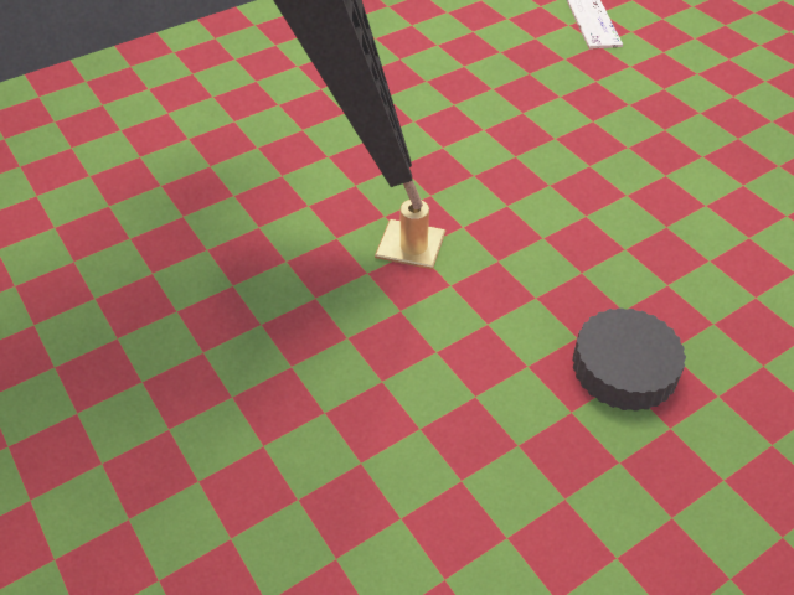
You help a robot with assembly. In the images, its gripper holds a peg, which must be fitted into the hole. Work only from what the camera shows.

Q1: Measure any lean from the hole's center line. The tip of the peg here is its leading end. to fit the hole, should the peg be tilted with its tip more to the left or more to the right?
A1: left
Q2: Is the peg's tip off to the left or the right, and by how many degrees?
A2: The right, 20°
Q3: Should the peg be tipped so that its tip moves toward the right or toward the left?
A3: Its tip should move toward the left.
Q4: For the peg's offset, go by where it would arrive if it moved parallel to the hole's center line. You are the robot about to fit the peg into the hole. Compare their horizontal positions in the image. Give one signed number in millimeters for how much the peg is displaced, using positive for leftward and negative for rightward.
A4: -1.9 mm
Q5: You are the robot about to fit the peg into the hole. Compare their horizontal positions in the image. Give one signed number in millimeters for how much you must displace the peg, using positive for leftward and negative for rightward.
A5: +1.9 mm
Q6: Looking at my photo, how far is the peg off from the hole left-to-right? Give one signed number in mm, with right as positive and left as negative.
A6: +1.9 mm
